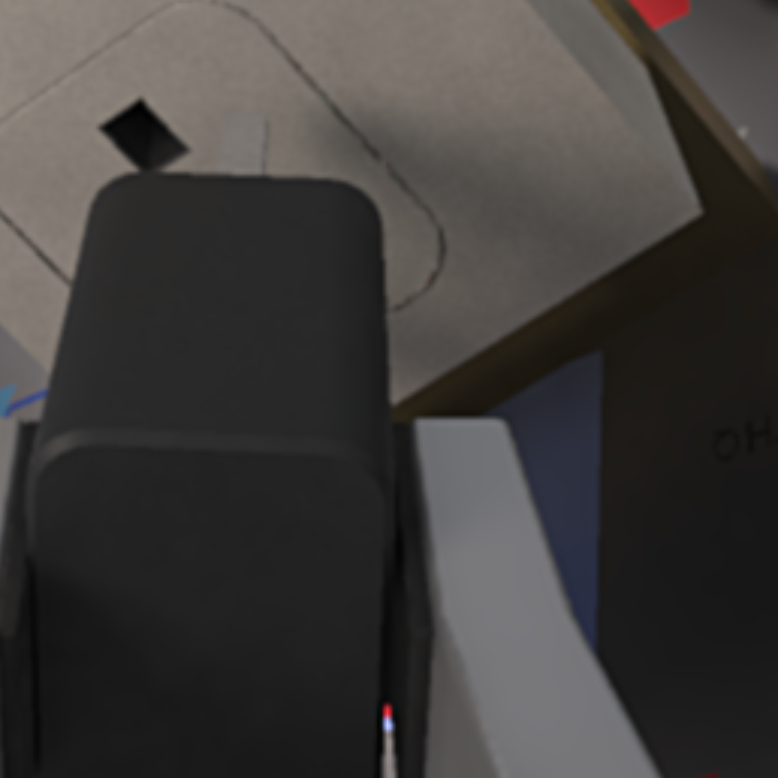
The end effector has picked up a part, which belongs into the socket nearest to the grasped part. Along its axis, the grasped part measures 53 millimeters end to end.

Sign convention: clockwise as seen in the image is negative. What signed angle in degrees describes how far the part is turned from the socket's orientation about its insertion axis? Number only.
-38.7
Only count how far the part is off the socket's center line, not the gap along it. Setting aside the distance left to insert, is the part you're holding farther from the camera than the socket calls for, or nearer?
Nearer
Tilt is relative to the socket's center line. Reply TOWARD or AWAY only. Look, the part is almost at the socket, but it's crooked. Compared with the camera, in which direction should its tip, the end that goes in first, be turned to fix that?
TOWARD
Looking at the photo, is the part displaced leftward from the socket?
No
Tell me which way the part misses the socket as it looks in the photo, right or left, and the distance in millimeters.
Right, 3.1 millimeters
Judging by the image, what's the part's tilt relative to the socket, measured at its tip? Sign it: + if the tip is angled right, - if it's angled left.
3.3°
